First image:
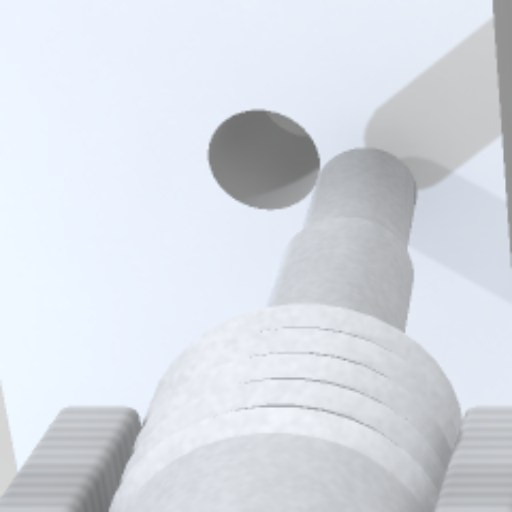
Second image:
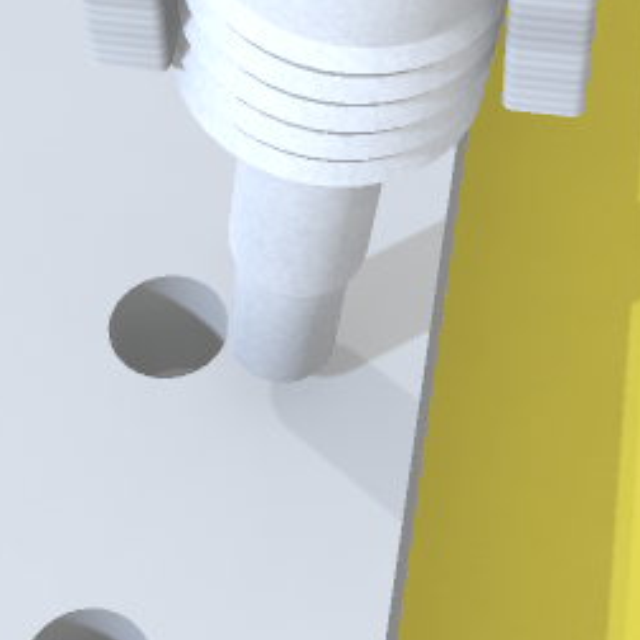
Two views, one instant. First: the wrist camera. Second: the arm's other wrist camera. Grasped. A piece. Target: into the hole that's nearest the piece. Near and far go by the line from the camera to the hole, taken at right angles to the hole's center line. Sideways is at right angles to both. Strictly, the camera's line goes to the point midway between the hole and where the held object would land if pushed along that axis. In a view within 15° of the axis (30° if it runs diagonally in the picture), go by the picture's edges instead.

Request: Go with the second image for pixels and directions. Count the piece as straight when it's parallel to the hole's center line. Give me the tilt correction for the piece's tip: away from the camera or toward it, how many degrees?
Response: Toward the camera, 2°

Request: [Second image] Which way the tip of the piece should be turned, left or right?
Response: It should be turned to the right.

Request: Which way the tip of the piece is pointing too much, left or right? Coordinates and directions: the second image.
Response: It points too much to the left.

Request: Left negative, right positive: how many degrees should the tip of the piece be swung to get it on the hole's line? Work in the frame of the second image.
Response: 7°

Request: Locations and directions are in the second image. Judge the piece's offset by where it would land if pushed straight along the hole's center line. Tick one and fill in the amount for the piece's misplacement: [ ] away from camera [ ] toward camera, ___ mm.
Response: Toward camera, 5 mm

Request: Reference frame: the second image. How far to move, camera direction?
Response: 5 mm away from the camera.

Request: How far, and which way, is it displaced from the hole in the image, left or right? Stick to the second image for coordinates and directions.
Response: 11 mm right
